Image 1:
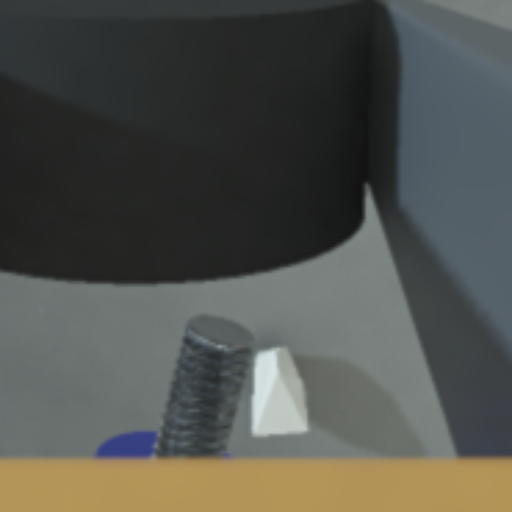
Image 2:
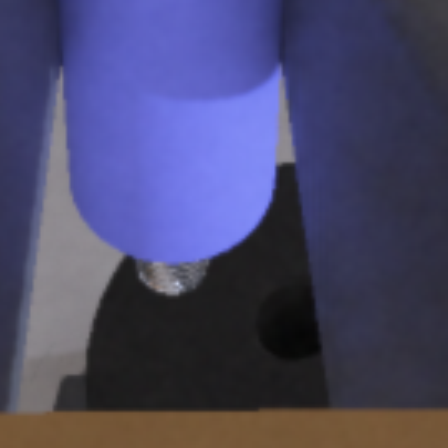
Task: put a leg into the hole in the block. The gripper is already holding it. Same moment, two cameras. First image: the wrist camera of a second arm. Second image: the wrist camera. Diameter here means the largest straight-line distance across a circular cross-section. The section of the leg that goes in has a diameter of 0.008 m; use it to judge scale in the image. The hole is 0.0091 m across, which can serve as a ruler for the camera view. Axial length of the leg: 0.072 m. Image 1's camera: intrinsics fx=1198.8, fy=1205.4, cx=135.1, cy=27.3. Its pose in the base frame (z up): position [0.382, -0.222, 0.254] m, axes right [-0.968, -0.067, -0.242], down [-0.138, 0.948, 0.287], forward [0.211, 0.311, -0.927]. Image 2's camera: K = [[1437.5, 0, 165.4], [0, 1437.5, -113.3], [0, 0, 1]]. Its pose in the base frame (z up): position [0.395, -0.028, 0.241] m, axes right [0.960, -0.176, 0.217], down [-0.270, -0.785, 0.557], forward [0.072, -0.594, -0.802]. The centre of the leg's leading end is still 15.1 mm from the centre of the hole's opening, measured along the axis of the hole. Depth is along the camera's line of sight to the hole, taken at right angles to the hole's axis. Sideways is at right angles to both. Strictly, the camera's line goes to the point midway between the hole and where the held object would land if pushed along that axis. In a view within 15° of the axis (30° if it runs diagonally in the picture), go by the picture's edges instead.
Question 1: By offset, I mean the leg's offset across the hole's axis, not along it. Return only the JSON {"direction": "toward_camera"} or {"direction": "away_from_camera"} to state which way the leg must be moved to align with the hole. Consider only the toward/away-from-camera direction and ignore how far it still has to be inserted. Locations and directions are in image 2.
{"direction": "toward_camera"}

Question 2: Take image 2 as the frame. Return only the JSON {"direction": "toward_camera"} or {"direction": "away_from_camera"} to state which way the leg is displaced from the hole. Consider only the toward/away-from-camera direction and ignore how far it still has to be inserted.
{"direction": "away_from_camera"}

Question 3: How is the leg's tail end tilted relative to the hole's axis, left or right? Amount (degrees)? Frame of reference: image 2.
Right, 13°

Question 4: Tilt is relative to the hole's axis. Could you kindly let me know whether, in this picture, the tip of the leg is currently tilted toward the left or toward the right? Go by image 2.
The tip is tilted toward the left.

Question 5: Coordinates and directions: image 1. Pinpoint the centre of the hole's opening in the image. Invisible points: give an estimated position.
[126, 196]

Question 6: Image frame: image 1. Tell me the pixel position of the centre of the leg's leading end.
[221, 329]

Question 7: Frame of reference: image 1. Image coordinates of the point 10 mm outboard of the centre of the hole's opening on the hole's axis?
[126, 286]

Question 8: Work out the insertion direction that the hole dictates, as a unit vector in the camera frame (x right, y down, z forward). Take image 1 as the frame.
[0.00, -0.99, -0.15]

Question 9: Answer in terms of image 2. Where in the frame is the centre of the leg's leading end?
[172, 262]

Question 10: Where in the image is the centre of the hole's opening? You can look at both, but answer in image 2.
[293, 318]

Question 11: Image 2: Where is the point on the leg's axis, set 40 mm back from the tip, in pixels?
[170, 30]

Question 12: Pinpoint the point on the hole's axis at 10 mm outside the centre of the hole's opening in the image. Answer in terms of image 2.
[277, 276]

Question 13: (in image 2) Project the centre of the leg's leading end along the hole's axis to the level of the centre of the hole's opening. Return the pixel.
[204, 325]

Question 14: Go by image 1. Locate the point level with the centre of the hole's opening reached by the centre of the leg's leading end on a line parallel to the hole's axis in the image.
[223, 194]

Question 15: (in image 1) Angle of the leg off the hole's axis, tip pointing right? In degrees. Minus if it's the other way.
14
